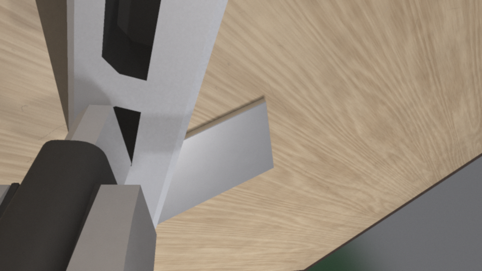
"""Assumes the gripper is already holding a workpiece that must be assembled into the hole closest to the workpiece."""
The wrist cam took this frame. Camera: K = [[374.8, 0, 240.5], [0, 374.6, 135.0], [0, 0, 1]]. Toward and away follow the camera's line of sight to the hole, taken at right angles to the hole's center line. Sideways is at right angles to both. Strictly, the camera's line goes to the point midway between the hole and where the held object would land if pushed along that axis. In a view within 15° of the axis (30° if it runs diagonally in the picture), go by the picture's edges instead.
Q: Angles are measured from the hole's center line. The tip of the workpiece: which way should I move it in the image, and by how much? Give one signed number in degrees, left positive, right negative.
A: 2°
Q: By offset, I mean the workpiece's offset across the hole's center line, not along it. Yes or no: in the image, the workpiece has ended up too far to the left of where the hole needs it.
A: Yes
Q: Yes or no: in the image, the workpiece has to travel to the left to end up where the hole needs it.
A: No
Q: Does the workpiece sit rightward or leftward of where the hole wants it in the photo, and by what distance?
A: Leftward, 2 mm
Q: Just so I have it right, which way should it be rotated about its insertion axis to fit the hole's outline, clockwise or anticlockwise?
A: Clockwise
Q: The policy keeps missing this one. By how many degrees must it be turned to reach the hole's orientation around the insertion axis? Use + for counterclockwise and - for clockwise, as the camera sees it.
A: -18°
